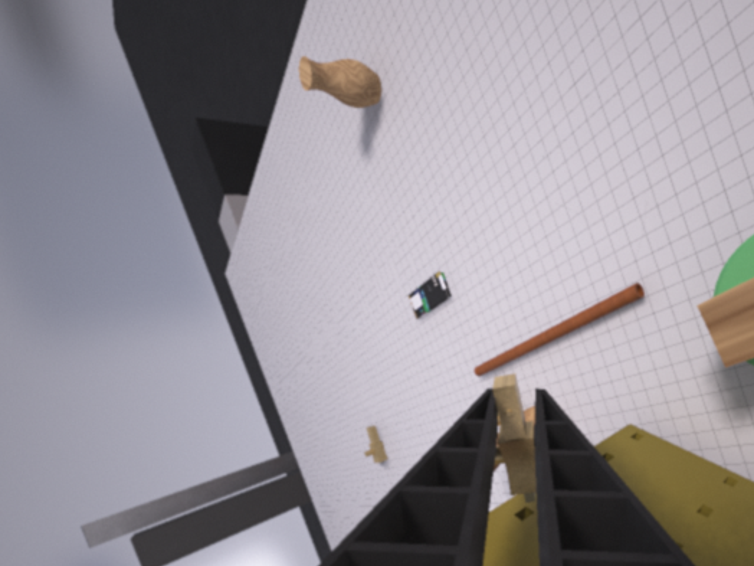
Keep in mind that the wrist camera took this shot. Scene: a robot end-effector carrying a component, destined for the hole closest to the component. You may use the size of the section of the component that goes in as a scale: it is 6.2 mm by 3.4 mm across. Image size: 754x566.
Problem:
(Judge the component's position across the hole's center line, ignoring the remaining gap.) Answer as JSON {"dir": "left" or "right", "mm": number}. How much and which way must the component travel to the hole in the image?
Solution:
{"dir": "left", "mm": 1}
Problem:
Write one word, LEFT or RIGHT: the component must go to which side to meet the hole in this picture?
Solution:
LEFT
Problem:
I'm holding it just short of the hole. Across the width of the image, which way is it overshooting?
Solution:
To the right.
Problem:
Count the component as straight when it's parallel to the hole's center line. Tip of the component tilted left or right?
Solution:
Right
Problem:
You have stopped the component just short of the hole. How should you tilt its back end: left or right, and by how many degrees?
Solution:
Right, 18°
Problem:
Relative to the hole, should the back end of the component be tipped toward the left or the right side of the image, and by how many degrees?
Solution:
Toward the right side, 18 degrees
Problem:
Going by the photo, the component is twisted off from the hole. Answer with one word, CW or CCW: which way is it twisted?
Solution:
CCW
